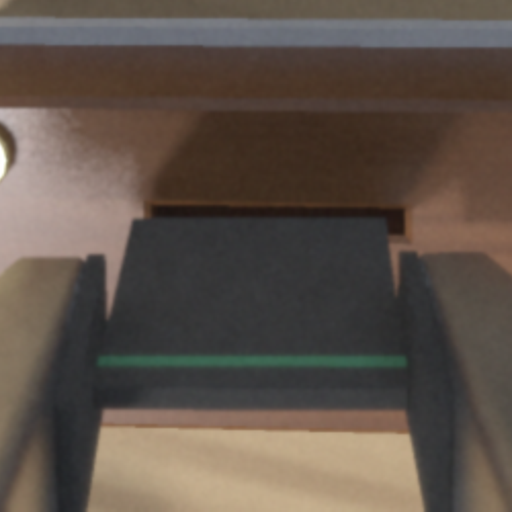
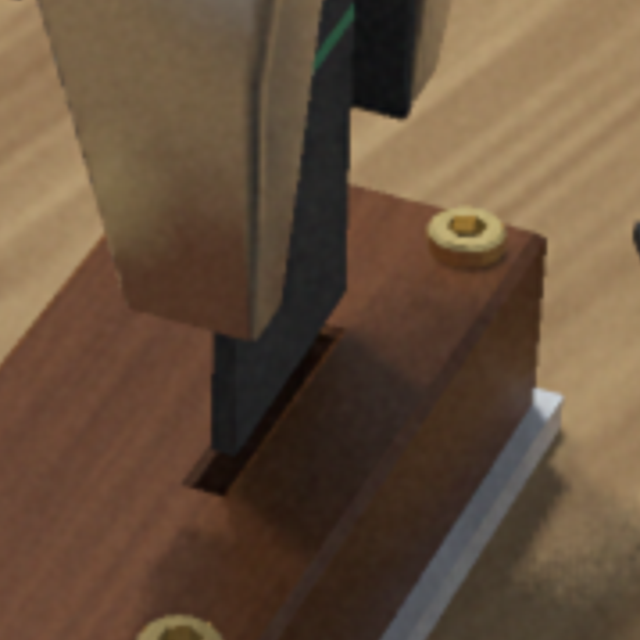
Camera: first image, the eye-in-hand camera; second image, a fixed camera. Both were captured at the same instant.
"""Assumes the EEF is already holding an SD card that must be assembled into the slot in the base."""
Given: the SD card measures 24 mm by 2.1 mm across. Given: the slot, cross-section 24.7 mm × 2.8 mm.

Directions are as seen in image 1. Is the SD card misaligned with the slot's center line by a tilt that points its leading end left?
yes
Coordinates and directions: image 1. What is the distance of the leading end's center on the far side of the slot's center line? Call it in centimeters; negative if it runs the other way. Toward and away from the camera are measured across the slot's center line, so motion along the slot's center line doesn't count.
-0.03
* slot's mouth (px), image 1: (277, 222)
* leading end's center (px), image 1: (258, 227)
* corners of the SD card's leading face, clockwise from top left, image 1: (132, 217), (385, 216), (385, 237), (133, 237)
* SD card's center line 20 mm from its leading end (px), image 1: (254, 325)
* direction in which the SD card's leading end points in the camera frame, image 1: [0.03, -0.21, 0.98]
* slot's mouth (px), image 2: (265, 405)
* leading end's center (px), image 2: (279, 371)
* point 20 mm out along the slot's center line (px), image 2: (273, 200)
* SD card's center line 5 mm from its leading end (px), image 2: (280, 322)
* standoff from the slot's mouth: 0.25 cm
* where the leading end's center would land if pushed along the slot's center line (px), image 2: (278, 396)
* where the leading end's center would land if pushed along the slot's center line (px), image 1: (260, 217)
